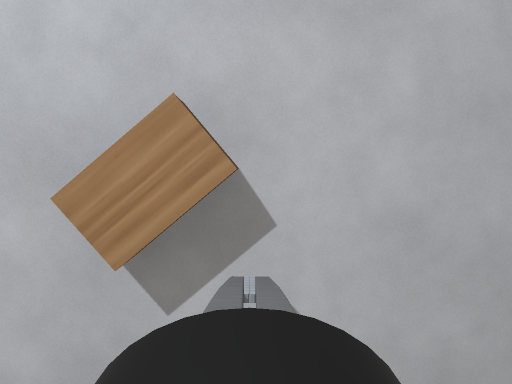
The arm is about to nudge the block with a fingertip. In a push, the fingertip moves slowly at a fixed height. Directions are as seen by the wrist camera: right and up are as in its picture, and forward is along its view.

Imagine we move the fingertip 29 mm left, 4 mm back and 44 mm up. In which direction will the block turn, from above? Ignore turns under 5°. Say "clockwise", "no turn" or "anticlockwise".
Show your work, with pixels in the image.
The push goes from (249, 280) to (184, 182).
In the image, it goes mostly up.
The center of mass is at (151, 182).
The push's line passes right of the center of mass.
Pushing up, right of the center of mass, turns it counterclockwise.
Answer: anticlockwise
